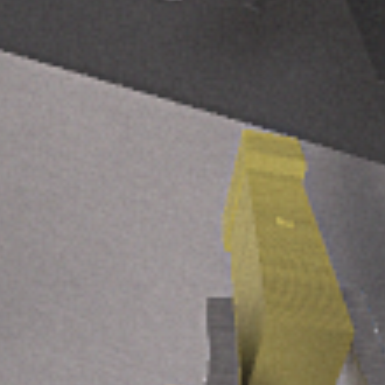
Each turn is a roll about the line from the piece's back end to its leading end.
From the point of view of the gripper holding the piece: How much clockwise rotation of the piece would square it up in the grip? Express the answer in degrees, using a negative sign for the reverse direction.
-14

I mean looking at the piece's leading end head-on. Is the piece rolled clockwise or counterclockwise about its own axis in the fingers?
counterclockwise

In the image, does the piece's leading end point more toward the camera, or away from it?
away

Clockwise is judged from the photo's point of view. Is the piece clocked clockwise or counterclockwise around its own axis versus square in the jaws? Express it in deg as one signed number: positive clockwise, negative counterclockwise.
14
